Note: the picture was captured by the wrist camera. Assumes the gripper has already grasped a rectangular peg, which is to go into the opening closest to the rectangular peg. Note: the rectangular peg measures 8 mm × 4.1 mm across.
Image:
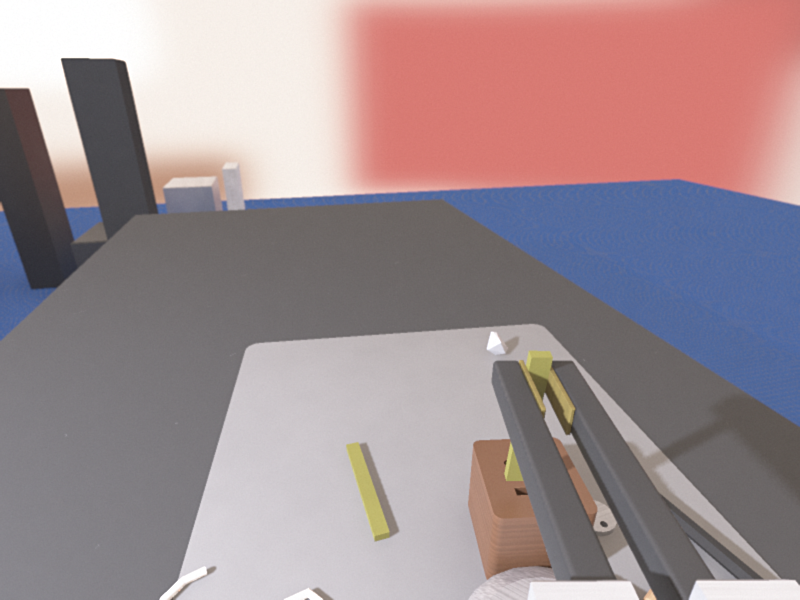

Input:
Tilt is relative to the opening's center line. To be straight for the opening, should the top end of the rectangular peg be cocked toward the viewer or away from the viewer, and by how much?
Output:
Away from the viewer, 7°

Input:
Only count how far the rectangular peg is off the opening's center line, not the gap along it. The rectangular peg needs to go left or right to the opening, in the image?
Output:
Right

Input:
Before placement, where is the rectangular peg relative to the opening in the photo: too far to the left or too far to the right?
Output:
It's too far to the left.

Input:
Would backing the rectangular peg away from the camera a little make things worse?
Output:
No

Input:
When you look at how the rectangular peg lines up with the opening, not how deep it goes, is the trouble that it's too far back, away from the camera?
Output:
No

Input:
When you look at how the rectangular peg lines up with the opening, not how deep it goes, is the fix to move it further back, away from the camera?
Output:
Yes

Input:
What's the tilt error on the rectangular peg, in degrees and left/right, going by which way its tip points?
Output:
3° left

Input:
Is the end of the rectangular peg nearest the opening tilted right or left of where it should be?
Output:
left
